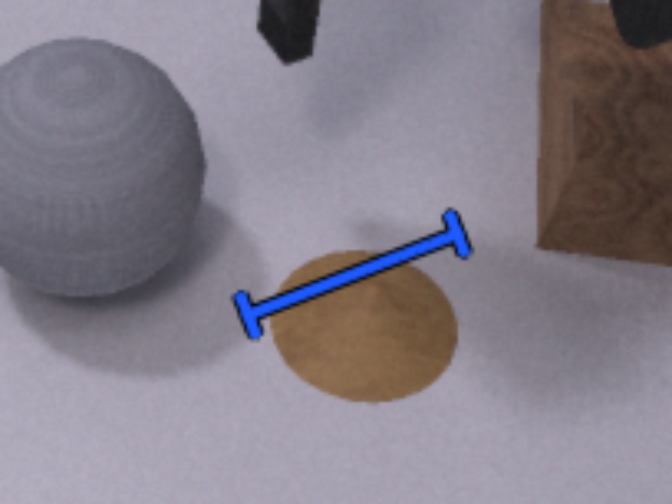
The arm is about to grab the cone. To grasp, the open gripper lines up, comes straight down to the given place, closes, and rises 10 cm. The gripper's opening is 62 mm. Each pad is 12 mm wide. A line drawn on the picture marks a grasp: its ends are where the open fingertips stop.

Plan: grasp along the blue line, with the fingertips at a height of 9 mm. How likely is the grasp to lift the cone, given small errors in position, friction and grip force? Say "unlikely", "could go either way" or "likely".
unlikely
